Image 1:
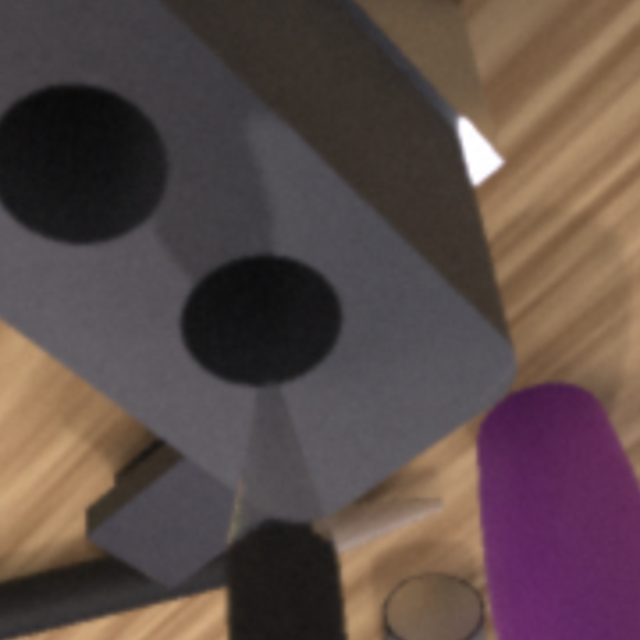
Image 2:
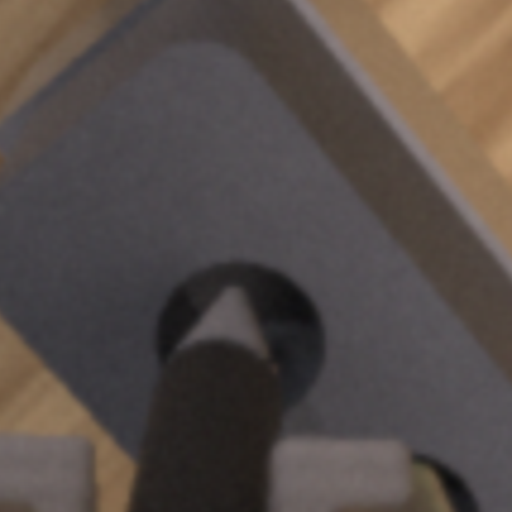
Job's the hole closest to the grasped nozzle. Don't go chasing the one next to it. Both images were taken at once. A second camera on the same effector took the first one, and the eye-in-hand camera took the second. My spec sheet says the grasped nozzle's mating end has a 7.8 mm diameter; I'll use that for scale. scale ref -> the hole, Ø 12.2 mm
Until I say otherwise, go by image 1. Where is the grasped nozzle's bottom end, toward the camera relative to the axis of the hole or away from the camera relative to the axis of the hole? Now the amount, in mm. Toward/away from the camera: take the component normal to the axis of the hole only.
4 mm away
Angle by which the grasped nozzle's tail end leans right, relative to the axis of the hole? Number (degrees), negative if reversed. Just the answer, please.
-1.2
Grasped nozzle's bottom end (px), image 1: [268, 387]
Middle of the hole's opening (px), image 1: [261, 323]
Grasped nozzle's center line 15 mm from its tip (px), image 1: [279, 529]
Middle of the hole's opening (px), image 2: [240, 343]
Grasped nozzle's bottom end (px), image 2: [235, 296]
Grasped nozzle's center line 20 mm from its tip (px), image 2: [216, 410]
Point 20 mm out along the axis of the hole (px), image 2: [216, 455]
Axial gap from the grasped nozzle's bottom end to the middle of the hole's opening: 2 mm
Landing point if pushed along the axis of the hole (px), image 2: [237, 286]
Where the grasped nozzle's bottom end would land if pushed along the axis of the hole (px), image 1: [266, 368]
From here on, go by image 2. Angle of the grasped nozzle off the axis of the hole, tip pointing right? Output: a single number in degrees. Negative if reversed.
-1.3
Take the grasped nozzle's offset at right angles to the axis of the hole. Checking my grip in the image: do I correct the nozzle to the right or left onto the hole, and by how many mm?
Right, 1 mm
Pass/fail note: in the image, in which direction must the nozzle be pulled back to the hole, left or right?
Right
